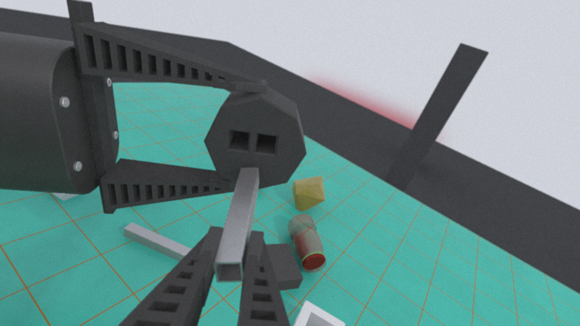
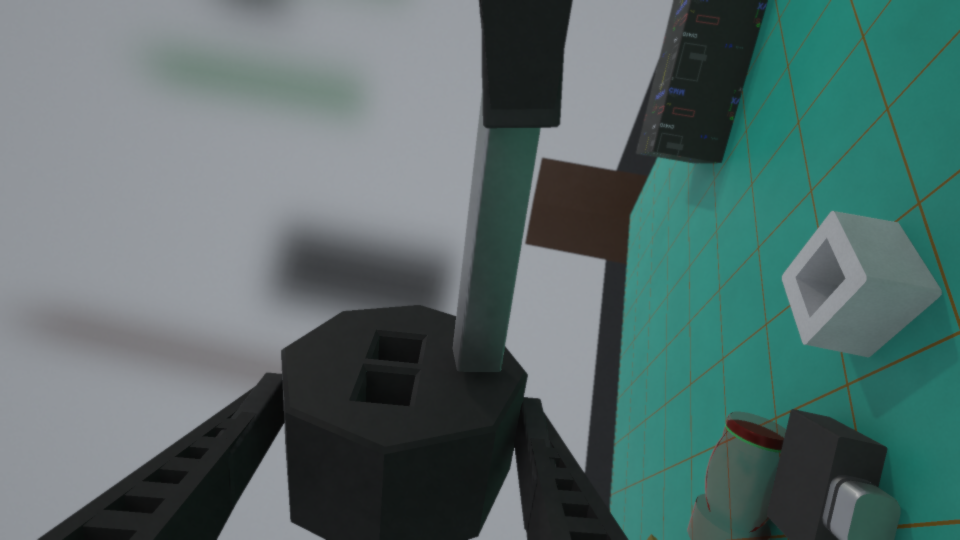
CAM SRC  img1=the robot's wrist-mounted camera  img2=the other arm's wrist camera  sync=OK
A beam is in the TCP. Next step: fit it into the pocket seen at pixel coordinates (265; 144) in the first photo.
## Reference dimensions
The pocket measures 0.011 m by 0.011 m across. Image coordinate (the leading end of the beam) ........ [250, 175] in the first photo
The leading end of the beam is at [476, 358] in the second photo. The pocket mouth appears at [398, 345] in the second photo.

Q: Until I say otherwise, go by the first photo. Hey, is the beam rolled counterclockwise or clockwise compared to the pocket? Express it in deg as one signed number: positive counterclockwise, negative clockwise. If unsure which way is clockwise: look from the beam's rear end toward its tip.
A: 9
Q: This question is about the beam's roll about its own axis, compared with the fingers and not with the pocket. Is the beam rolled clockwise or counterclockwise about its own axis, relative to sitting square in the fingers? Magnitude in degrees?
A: 9° counterclockwise
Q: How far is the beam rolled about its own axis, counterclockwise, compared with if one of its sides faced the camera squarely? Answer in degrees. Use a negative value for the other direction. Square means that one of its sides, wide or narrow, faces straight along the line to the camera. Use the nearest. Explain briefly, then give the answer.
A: Across its tip, its midline runs from [241, 175] to [258, 175]
Square to the camera, that would run from [241, 173] to [258, 177]
So it's rolled about 15° counterclockwise
So: 15
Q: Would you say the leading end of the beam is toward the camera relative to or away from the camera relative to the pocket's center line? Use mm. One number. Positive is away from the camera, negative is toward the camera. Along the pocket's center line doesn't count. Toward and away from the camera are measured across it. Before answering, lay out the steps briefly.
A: The first photo: tip at [250, 175], pocket at [265, 144]
The second photo: tip at [476, 358], pocket at [398, 345]
Let g be the gap along the axis, d the offset away from the first photo's camera, and s the offset to the right in the first photo
s ≈ -5.5 mm
In the first photo it looks 18.5 mm out along the axis: 0.4 g + 0.92 d + 0.04 s = 18.5
In the second photo it looks -2.3 mm out along the axis: 0.84 g - 0.1 d + 0.53 s = -2.3
Solving: g = 3.0 mm, d = 19.0 mm
So: 19.0
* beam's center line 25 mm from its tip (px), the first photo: [244, 200]
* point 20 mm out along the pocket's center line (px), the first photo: [263, 160]
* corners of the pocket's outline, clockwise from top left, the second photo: [379, 332], [422, 336], [418, 360], [370, 356]
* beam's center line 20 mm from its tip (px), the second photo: [487, 279]
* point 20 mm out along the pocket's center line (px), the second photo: [402, 270]
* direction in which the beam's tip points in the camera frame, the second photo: [-0.12, 0.91, 0.39]
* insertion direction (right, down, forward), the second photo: [-0.12, 0.91, 0.39]
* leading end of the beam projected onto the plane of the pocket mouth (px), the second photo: [474, 369]
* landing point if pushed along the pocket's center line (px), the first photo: [250, 172]
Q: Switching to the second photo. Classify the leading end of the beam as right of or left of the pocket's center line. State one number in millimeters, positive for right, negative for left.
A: 18.6
